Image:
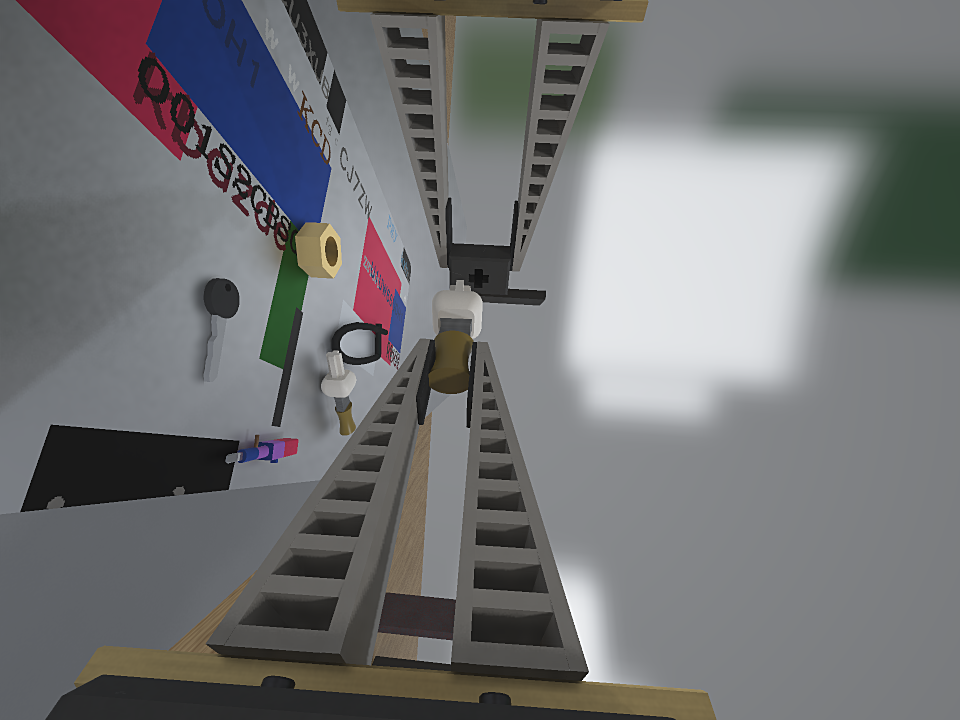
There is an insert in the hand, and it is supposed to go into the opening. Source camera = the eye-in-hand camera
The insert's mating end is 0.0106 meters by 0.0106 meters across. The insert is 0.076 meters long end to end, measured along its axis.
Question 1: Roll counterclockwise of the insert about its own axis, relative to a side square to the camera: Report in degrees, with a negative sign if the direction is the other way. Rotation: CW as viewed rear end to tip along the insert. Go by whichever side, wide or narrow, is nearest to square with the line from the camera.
6
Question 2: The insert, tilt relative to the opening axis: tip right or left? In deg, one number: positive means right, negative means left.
-1
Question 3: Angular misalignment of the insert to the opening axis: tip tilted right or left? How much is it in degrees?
Left, 1°
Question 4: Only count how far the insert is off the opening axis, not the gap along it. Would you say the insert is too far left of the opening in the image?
Yes
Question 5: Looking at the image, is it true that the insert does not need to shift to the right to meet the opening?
No
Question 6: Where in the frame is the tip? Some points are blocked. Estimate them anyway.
(460, 288)
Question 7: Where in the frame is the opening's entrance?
(478, 278)
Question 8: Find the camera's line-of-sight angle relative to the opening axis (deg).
25°
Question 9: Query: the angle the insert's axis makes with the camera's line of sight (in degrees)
27°
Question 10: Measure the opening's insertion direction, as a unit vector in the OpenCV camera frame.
[0.05, -0.63, 0.78]
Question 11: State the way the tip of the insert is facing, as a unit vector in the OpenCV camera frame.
[0.03, -0.63, 0.78]
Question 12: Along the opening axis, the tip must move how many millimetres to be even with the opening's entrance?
13 mm
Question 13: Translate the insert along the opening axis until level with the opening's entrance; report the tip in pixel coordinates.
(462, 278)
